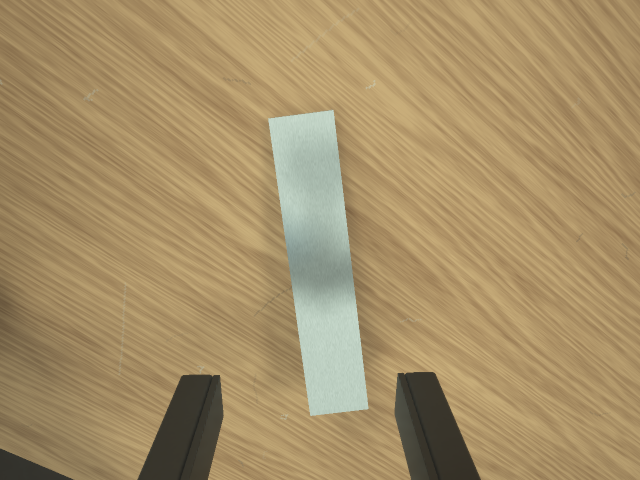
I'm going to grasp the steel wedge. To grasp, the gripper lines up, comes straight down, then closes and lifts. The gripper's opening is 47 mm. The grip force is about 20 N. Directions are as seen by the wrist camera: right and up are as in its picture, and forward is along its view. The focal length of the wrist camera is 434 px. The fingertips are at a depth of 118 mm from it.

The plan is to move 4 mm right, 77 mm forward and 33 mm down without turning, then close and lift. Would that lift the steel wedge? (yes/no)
no

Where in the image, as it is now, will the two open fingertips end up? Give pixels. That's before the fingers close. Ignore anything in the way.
(269, 406) and (374, 405)

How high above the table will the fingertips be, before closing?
9 mm

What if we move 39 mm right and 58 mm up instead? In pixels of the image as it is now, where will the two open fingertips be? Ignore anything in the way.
(367, 178) and (539, 178)

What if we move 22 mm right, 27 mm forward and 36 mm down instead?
(308, 472) and (448, 470)

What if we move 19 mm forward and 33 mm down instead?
(235, 479) and (385, 477)

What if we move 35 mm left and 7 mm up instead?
(91, 370) and (266, 368)

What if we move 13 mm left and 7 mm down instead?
(175, 419) and (348, 417)

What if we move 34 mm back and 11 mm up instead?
(181, 400) and (426, 397)

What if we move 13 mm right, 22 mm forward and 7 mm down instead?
(278, 392) and (423, 390)
